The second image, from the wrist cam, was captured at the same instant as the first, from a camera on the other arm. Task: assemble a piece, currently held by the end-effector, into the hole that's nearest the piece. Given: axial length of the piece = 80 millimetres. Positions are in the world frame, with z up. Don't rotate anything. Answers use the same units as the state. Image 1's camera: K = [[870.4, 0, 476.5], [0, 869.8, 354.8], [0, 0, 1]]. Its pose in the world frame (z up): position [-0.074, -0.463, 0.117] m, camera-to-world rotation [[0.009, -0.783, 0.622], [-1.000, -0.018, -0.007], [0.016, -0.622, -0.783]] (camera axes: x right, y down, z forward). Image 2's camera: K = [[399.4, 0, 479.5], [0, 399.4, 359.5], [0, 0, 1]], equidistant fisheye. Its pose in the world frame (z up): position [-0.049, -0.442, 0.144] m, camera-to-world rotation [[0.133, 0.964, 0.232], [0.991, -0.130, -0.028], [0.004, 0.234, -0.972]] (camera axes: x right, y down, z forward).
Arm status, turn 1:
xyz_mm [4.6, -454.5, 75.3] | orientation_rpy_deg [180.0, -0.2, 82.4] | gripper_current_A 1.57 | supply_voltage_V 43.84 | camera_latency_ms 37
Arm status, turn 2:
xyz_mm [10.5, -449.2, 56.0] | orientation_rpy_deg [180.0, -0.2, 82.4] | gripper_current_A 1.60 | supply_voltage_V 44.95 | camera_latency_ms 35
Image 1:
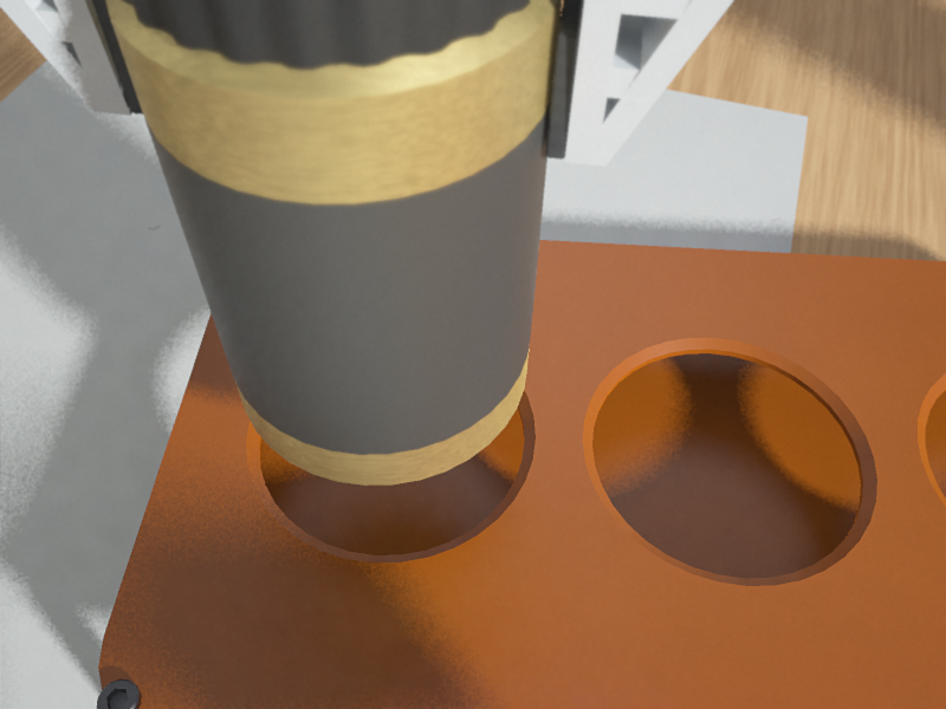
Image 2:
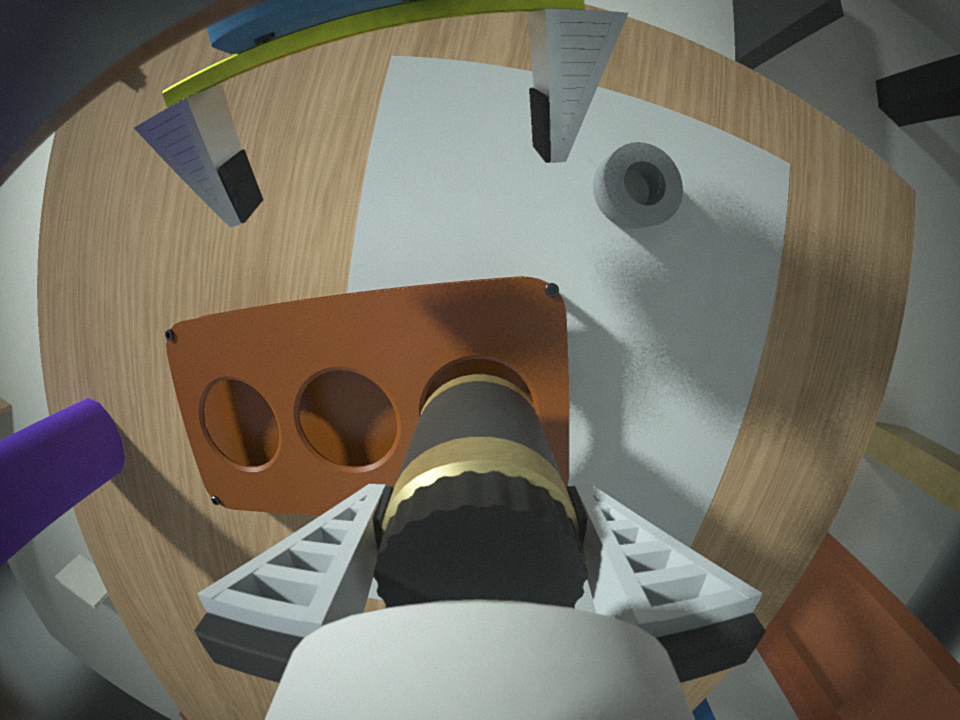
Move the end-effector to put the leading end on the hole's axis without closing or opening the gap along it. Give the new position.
[10.5, -449.2, 56.0]

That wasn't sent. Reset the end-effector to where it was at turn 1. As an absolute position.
[4.6, -454.5, 75.3]
